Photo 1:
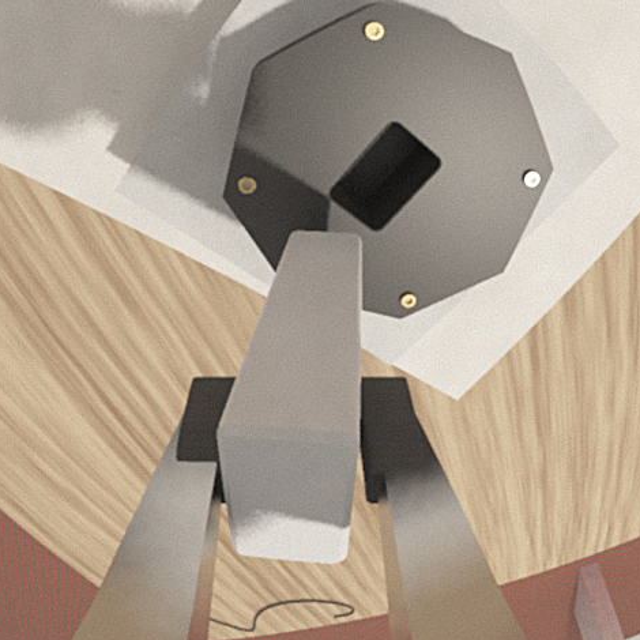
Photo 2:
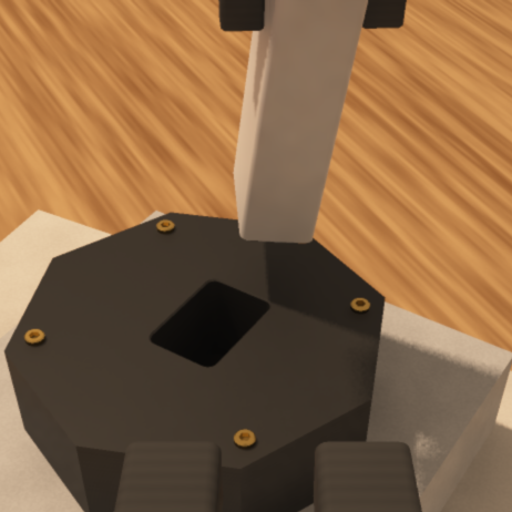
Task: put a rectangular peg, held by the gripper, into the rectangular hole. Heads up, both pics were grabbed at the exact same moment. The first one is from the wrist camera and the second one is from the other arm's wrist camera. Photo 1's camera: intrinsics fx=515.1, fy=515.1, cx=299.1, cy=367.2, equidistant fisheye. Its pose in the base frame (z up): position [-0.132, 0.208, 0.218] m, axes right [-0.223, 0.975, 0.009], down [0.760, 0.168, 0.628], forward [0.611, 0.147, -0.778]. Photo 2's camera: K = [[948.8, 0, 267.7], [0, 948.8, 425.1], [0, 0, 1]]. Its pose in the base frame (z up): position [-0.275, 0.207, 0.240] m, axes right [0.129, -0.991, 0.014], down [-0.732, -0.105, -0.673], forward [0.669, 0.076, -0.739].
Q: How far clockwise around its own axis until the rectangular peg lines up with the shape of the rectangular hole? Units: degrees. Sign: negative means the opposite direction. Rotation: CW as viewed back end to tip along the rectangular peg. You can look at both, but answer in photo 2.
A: 37.5
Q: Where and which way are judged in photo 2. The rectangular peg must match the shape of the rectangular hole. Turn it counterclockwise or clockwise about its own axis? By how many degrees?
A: clockwise, 37.5 deg
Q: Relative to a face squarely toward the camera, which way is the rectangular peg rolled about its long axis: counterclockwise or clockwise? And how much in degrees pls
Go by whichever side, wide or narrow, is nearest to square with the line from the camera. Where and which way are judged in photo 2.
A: counterclockwise, 11.9 deg
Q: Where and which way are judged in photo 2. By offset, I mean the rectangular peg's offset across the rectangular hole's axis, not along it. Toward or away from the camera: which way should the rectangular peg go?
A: Toward the camera
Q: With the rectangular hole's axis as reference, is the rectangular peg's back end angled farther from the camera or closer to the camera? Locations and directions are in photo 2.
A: closer
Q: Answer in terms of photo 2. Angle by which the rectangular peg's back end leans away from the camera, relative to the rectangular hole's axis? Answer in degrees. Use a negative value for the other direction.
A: -5.1
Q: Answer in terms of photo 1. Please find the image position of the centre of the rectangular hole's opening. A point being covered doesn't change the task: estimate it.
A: (385, 178)
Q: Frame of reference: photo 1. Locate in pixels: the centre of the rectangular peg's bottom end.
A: (324, 279)
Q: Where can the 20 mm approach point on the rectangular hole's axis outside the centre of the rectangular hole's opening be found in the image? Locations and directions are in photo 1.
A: (397, 202)
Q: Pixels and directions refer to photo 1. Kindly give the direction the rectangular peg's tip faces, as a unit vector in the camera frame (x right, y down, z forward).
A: [0.11, -0.55, 0.83]
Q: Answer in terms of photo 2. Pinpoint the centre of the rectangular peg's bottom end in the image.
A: (271, 207)
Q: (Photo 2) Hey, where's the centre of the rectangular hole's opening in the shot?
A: (211, 320)
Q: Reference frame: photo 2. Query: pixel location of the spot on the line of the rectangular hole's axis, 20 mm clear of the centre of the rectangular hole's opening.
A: (209, 258)
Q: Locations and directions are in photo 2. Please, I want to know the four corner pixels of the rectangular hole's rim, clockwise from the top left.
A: (146, 339), (212, 277), (273, 303), (210, 368)
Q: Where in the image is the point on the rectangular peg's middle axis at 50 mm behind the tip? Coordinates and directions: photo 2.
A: (303, 31)
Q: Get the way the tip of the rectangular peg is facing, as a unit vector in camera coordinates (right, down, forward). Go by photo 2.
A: [-0.14, 0.60, 0.79]
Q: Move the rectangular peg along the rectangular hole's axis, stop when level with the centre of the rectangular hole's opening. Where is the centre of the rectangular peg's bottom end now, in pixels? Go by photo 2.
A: (270, 259)
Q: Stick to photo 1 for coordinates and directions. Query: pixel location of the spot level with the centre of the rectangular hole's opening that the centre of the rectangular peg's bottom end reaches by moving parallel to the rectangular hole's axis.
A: (321, 252)
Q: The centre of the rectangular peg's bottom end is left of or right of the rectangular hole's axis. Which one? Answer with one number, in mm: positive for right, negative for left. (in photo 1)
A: -23.8
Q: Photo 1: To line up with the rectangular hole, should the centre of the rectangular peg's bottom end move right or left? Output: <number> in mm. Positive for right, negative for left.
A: 23.8
